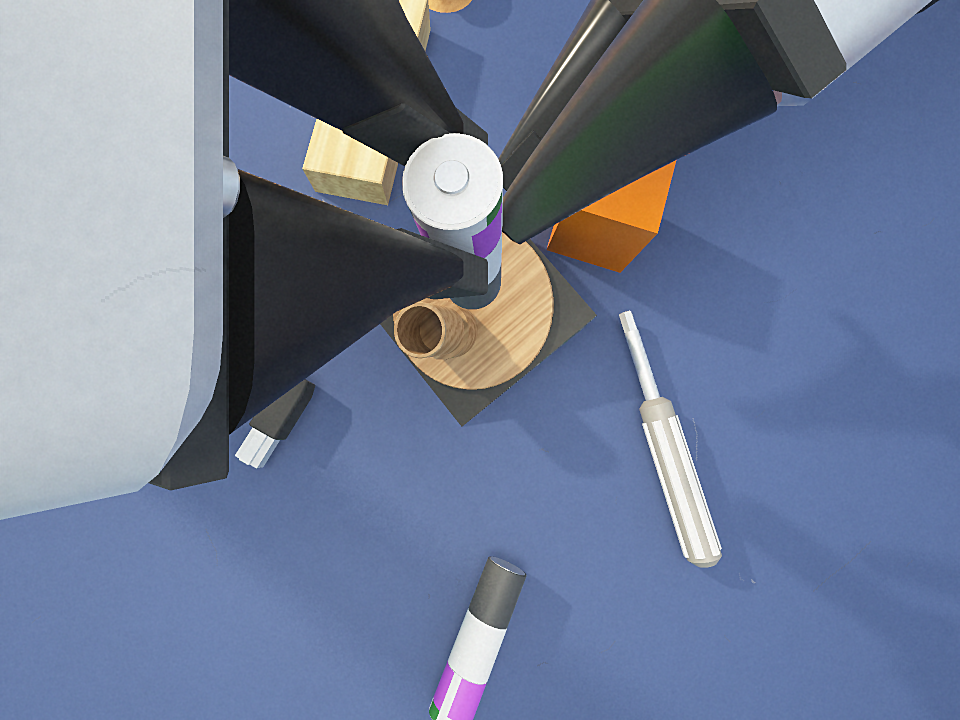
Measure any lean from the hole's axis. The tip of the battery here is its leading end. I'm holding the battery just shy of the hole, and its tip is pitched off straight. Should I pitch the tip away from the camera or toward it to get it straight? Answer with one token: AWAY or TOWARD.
TOWARD
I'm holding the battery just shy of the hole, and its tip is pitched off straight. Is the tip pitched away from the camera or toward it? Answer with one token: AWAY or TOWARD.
AWAY
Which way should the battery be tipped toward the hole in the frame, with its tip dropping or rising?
rising
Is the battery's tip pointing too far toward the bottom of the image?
Yes
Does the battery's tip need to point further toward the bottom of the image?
No
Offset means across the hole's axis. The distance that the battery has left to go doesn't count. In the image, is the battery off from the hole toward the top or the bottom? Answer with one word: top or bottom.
top
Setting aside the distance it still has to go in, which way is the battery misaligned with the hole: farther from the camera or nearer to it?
Nearer
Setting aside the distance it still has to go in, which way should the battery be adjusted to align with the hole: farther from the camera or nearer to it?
Farther
